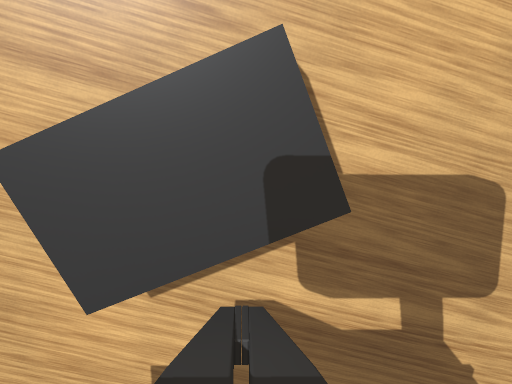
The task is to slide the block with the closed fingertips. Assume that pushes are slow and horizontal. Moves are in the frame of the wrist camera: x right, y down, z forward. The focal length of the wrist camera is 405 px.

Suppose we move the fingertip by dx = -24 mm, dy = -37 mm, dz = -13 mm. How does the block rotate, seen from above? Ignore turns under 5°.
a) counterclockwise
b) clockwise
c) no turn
b

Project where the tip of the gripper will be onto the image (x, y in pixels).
(160, 209)

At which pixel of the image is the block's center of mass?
(182, 169)

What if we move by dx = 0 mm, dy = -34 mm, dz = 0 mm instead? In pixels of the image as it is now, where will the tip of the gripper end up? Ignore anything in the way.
(241, 214)

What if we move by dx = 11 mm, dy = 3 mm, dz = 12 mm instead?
(273, 313)
